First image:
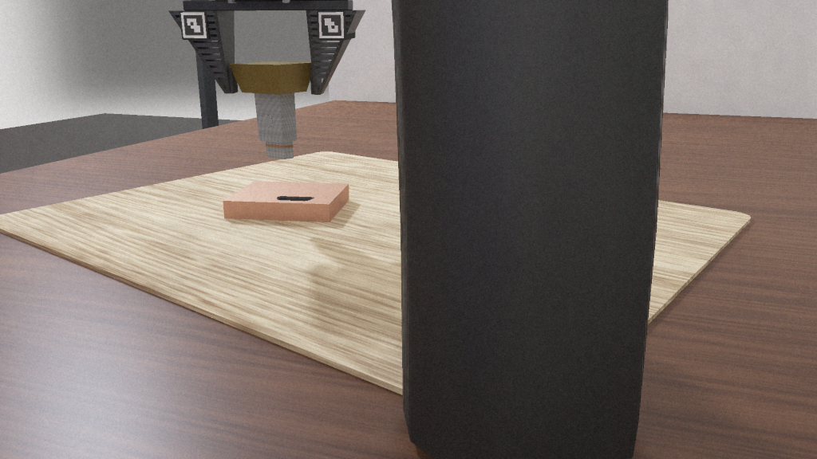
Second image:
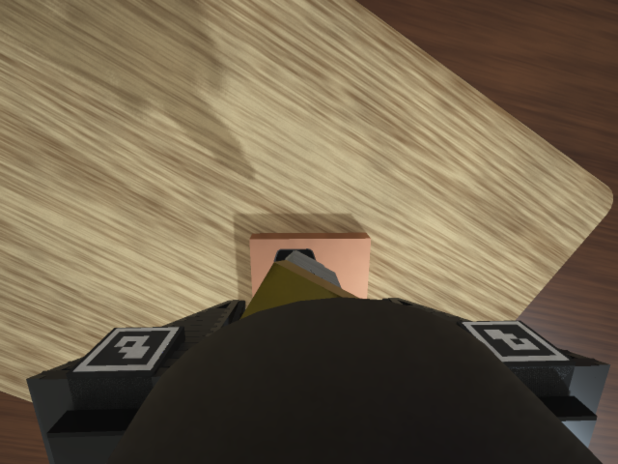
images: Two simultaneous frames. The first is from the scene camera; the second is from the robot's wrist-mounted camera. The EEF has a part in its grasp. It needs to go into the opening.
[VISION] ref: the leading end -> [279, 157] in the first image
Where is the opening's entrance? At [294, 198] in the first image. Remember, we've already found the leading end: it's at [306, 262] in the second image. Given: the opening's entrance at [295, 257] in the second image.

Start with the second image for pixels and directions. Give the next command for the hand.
Twist the part 30.3° anticlockwise, as seen from its tail end. Move the part 6.5 mm to the left and 8.7 mm further from the camera. Then slide it straight in.
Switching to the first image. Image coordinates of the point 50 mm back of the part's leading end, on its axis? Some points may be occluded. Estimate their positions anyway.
[273, 80]
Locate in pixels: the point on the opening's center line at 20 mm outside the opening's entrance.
[293, 170]
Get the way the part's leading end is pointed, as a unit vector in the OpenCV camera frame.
[0.02, 0.96, 0.28]
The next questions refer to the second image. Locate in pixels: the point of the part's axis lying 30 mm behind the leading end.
[310, 290]
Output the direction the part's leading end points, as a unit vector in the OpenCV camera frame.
[-0.06, -0.28, 0.96]
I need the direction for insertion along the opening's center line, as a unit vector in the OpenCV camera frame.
[-0.04, -0.28, 0.96]
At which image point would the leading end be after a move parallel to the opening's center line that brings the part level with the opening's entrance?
[305, 244]
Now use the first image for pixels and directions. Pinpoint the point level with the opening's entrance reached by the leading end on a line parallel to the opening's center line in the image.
[281, 201]
